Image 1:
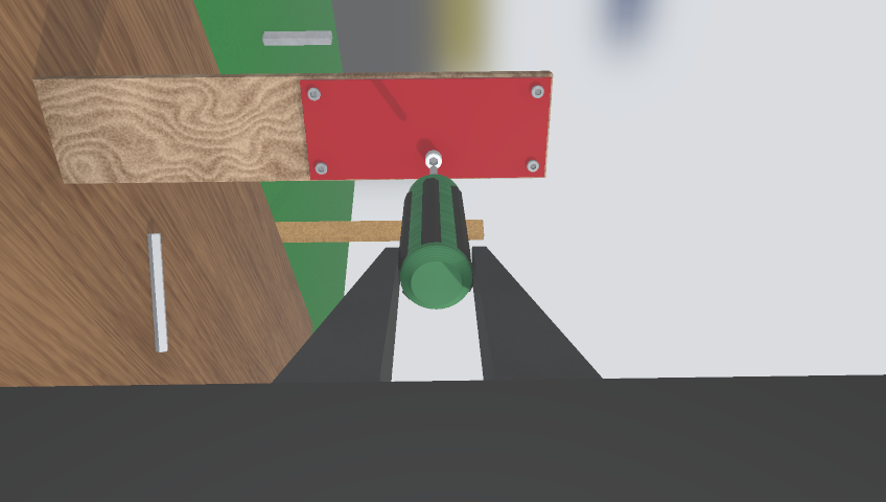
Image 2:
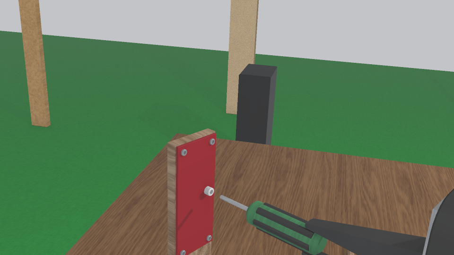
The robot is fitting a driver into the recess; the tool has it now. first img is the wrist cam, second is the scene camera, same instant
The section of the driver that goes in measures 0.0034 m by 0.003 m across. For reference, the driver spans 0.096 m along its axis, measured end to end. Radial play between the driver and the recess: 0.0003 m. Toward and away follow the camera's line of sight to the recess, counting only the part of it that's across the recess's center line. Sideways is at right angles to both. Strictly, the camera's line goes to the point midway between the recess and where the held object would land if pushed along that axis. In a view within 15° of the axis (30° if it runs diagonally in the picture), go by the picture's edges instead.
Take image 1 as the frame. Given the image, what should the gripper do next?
It's lined up and straight, so guide it straight in.
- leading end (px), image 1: (433, 169)
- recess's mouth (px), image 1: (433, 161)
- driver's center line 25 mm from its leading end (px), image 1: (434, 190)
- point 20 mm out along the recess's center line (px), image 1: (433, 176)
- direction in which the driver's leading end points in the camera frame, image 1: [-0.02, -0.43, 0.90]
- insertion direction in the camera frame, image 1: [-0.01, -0.43, 0.90]
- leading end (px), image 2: (220, 196)
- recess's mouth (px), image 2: (211, 192)
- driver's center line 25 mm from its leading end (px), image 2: (244, 207)
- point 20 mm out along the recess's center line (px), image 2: (229, 200)
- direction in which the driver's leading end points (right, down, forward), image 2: [-0.75, -0.26, 0.61]
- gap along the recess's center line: 10.7 mm
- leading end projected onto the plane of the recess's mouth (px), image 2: (211, 192)
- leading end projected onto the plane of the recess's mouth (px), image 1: (433, 161)
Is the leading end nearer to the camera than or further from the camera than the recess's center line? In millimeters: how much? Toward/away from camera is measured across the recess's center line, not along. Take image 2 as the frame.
0.0 mm
